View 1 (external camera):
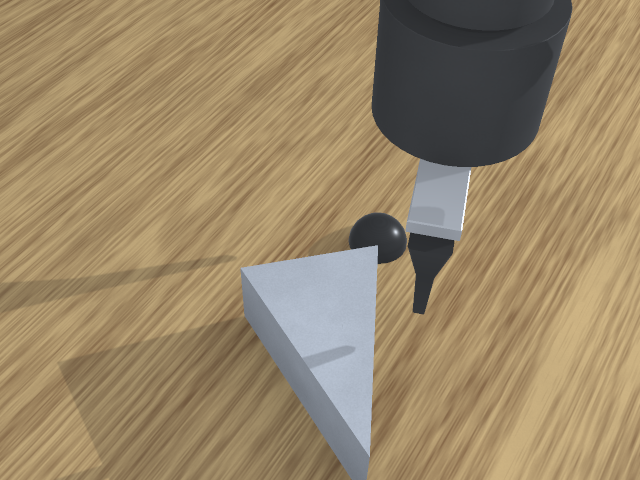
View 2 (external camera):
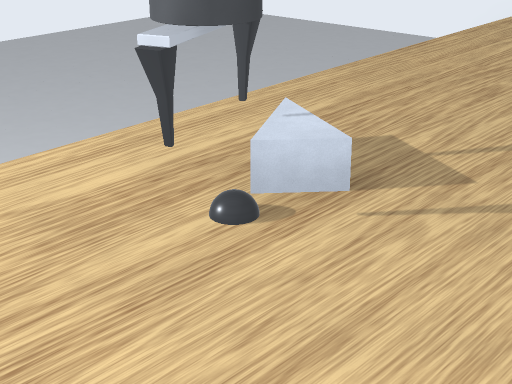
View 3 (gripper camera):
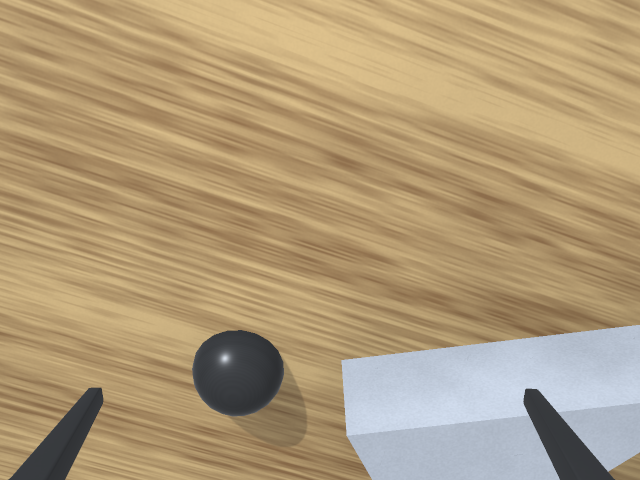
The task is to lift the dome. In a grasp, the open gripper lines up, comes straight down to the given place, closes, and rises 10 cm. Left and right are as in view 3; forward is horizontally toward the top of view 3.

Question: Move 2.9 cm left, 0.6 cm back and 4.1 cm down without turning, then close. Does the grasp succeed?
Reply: No.

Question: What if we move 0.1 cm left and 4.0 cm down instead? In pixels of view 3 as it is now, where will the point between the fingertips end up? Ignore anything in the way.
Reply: (311, 311)

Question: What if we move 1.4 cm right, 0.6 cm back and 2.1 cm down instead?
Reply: (365, 364)

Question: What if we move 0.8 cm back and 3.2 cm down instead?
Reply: (316, 347)

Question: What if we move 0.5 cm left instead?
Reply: (294, 394)

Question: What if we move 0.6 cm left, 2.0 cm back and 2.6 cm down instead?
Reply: (294, 395)
